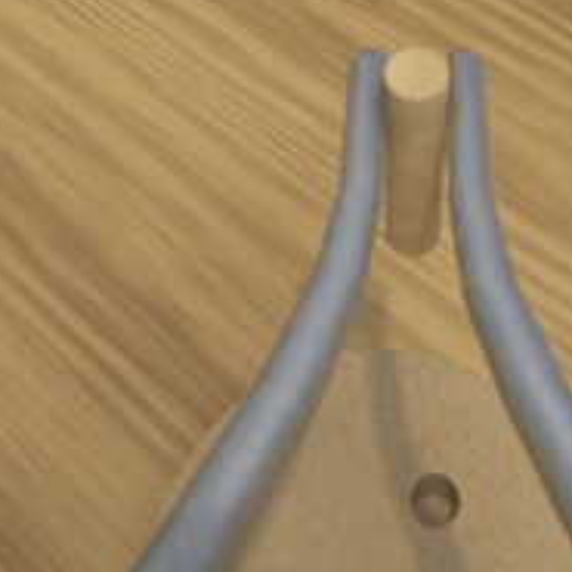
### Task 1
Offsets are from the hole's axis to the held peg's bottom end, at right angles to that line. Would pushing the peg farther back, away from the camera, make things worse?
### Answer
Yes
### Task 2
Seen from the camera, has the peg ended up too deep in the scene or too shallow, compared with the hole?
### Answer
Too deep
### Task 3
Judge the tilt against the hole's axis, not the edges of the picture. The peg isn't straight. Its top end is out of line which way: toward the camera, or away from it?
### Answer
toward
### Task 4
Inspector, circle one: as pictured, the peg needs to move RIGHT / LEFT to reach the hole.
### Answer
Right
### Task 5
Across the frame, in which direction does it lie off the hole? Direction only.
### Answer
left
